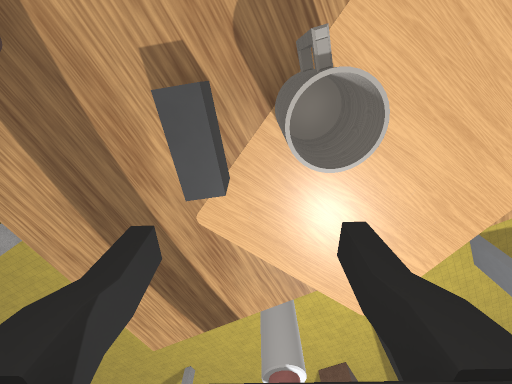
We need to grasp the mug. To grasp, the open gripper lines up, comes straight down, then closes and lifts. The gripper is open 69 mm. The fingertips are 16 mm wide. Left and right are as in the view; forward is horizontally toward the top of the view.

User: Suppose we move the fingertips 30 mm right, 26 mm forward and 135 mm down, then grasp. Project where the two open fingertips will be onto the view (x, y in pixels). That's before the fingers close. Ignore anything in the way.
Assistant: [247, 117] and [329, 115]

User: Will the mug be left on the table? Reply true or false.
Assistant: false

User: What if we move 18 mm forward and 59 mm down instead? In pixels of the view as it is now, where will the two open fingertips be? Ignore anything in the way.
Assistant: [190, 153] and [311, 150]

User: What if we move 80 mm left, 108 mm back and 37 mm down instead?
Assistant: [92, 332] and [188, 331]

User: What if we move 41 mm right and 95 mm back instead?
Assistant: [262, 381] and [387, 379]

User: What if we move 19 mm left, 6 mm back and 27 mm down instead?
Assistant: [141, 218] and [280, 216]
